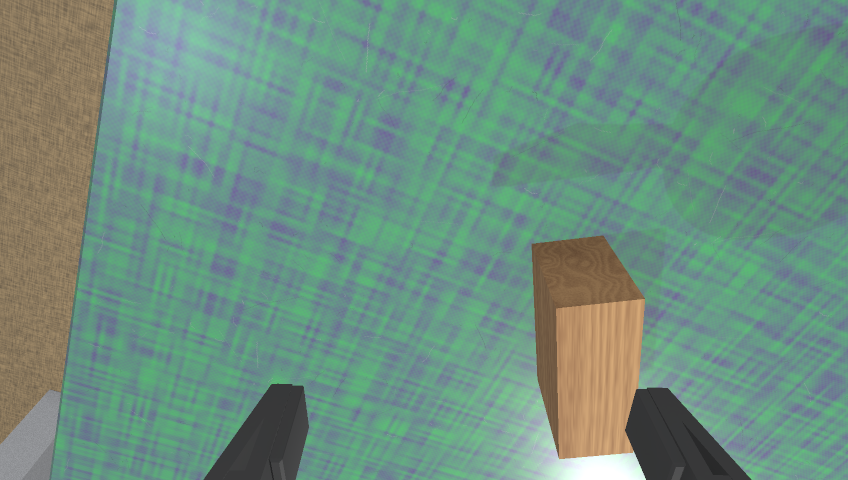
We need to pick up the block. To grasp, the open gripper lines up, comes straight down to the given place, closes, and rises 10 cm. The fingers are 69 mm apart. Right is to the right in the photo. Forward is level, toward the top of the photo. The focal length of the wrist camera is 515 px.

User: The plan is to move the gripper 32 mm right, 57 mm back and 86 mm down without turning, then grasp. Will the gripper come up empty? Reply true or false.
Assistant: true

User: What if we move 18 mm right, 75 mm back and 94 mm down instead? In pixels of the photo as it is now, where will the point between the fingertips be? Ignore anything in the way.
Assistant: (487, 371)

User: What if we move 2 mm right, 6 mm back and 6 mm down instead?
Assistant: (474, 406)

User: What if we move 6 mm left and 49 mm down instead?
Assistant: (437, 282)
